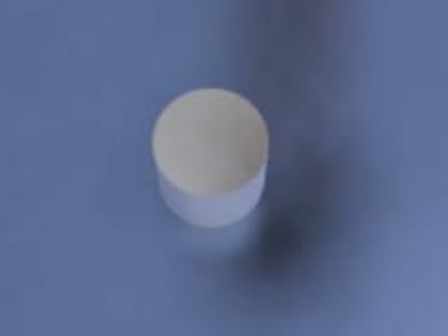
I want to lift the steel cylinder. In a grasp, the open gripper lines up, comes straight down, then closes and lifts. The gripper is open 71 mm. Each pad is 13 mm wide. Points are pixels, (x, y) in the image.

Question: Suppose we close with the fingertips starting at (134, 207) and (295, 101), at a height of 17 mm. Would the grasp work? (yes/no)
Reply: yes
